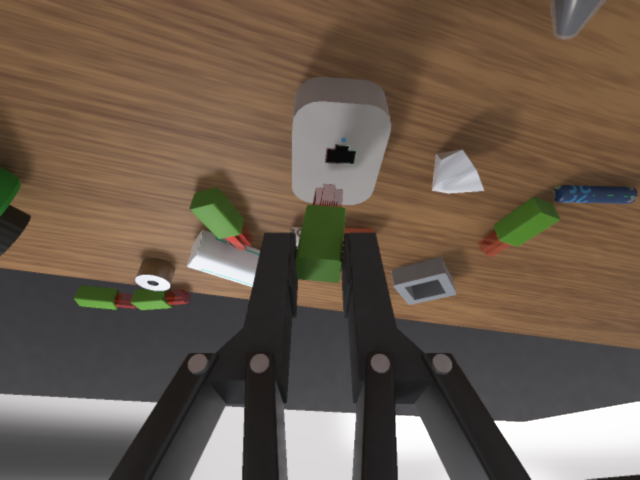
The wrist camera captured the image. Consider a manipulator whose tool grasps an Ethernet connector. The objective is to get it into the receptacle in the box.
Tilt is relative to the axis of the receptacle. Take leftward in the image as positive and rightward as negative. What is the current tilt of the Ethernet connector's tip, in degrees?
-6°

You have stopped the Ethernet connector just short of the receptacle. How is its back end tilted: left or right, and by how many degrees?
Left, 6°

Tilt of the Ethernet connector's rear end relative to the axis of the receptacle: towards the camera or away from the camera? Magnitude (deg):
9° towards

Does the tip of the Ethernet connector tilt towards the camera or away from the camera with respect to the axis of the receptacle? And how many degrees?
9° away

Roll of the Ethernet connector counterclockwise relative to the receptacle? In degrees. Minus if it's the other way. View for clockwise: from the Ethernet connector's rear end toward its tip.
4

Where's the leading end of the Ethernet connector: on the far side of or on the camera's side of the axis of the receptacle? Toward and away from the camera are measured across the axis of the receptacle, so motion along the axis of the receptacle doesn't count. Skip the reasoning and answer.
Far side

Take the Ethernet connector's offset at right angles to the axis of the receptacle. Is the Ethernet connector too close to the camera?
No.
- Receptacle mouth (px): (340, 156)
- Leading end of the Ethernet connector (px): (329, 194)
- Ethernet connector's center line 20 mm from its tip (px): (324, 225)
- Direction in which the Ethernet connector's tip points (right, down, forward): [0.11, -0.71, 0.70]
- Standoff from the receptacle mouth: 8.7 mm
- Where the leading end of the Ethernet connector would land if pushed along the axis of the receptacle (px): (329, 180)
